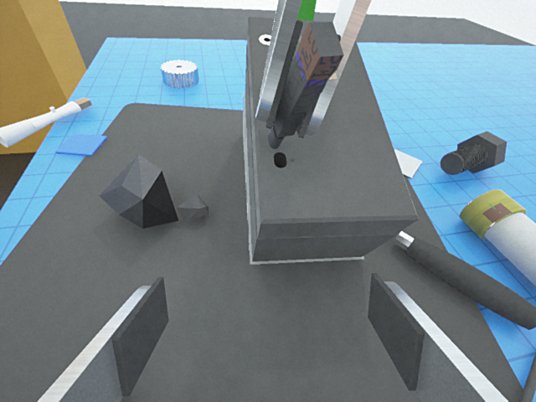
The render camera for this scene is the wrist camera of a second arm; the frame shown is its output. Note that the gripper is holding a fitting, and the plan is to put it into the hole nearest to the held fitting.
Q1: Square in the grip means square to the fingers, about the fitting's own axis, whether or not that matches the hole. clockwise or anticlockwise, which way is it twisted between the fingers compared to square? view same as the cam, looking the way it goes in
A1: anticlockwise
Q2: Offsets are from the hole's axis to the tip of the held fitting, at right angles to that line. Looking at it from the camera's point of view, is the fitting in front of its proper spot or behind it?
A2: behind
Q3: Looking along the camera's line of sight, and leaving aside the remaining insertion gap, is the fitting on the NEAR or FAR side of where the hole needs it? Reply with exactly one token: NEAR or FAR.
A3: FAR
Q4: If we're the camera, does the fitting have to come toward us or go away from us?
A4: toward us
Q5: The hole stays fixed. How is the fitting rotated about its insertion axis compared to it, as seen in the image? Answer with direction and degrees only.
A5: counterclockwise 12 degrees
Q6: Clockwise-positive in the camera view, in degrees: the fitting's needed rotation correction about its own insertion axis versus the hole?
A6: 12°
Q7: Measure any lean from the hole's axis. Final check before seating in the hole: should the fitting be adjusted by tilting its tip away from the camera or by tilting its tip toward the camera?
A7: It should be adjusted by tilting its tip 12° toward the camera.
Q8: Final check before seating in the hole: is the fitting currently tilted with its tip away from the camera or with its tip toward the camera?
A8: It is tilted with its tip 12° away from the camera.
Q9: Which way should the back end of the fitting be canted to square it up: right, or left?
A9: It should be canted left.
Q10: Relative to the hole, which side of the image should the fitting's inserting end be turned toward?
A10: Right
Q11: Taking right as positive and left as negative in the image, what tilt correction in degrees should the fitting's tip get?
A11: 9°
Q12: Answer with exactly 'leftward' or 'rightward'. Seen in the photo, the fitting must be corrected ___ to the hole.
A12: rightward
